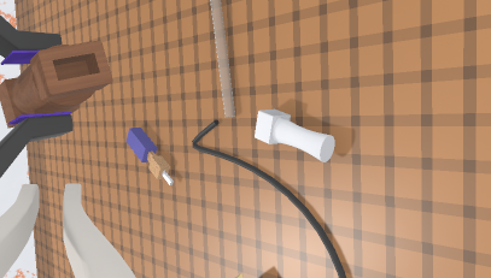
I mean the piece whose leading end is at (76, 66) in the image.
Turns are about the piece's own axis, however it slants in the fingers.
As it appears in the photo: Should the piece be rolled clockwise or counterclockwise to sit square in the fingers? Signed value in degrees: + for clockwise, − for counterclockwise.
8.0
